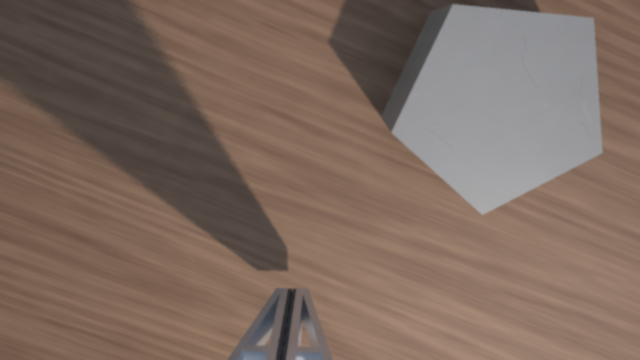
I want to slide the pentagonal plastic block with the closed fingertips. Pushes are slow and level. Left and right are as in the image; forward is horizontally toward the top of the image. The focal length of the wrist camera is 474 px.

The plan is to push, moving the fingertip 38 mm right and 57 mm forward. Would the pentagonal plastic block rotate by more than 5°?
Yes

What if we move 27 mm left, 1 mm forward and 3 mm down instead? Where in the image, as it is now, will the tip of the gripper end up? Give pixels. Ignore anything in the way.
(202, 290)

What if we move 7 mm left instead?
(268, 299)

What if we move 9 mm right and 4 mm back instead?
(323, 313)

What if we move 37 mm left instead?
(164, 298)

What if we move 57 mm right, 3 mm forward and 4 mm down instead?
(488, 286)
